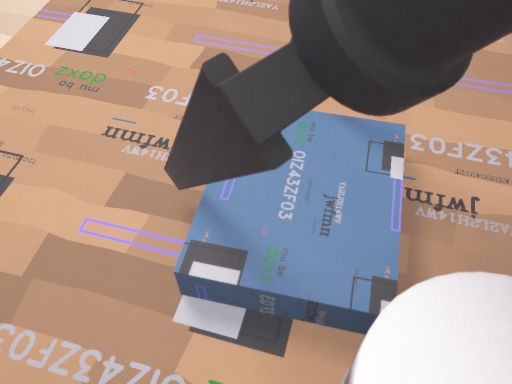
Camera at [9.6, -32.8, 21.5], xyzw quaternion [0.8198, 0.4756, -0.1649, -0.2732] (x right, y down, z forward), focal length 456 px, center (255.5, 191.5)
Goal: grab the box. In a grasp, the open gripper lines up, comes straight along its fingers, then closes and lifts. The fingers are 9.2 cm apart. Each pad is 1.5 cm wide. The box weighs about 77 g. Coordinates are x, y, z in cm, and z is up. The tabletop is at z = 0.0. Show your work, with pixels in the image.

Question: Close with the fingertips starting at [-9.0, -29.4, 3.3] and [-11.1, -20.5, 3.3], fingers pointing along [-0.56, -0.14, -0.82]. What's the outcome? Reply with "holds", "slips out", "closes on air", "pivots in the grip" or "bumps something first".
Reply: Open fingertips: [147, 134] and [266, 62]
Their height above the table: 3.3 cm
Way in: clear.
Between the pads: nothing. They close 0.7 cm to the side of it.
Answer: closes on air
